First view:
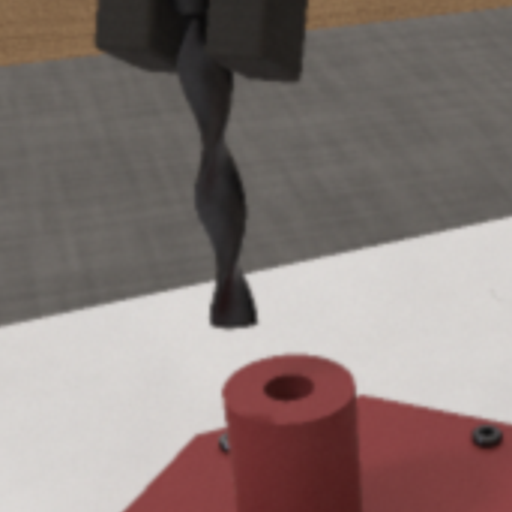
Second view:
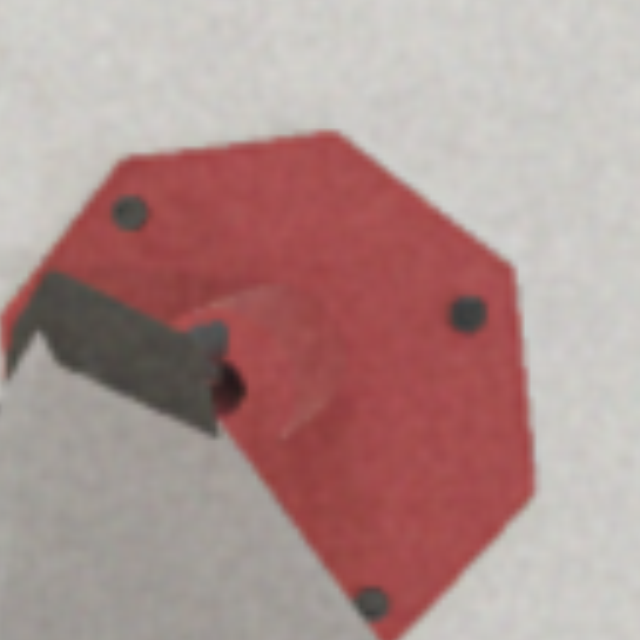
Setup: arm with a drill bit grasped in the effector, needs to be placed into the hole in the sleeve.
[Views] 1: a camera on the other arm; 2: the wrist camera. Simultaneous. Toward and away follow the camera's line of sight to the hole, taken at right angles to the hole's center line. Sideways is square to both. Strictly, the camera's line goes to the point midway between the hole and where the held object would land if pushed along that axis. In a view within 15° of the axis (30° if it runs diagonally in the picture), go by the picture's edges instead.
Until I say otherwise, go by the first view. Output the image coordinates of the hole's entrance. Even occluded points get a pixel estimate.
[288, 387]
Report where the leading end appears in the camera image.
[234, 323]
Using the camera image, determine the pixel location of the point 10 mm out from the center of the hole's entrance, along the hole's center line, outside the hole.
[283, 325]
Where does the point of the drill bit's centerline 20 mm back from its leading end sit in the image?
[218, 187]
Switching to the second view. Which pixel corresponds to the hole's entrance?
[215, 388]
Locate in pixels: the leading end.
[214, 350]
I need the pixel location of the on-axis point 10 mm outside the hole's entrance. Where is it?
[185, 404]
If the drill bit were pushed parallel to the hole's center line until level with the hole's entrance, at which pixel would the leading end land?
[242, 336]
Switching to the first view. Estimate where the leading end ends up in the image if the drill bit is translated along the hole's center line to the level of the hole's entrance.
[240, 384]
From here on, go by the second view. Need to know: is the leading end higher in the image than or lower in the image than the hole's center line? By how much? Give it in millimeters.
4.0 mm higher
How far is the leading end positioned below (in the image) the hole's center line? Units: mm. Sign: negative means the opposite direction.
-4.0
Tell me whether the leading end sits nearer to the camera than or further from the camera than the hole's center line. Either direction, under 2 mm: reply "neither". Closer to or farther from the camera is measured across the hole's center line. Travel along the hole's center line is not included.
Nearer
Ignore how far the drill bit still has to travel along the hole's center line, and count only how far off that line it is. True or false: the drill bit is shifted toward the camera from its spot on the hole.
True
